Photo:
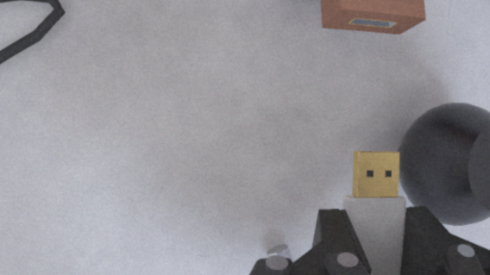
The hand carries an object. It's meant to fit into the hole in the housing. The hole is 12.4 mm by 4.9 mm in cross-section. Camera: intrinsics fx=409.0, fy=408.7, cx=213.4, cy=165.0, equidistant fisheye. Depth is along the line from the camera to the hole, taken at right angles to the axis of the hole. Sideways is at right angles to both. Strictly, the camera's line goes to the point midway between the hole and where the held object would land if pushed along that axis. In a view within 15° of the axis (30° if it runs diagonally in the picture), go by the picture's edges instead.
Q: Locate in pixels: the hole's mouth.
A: [372, 22]
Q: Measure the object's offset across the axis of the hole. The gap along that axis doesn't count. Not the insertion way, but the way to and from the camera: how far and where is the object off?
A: 2.9 mm too close to the camera
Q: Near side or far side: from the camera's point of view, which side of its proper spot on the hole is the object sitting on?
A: Near side
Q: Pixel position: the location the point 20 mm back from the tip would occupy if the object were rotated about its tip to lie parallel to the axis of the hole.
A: [374, 226]
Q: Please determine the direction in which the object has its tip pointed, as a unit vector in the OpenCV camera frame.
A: [0.01, -1.00, -0.06]
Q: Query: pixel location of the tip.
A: [376, 151]
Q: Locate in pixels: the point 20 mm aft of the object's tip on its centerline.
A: [373, 226]
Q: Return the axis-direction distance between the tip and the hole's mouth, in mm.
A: 35.8
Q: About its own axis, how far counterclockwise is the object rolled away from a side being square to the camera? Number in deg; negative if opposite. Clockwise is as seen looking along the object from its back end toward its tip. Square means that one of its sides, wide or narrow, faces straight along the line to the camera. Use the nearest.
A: -23
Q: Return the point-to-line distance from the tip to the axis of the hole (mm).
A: 2.9
